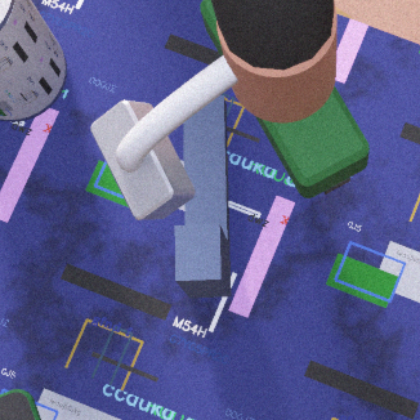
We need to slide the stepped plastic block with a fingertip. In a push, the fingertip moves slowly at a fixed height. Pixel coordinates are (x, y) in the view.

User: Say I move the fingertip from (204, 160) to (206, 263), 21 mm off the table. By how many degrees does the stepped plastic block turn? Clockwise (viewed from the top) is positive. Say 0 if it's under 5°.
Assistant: 0
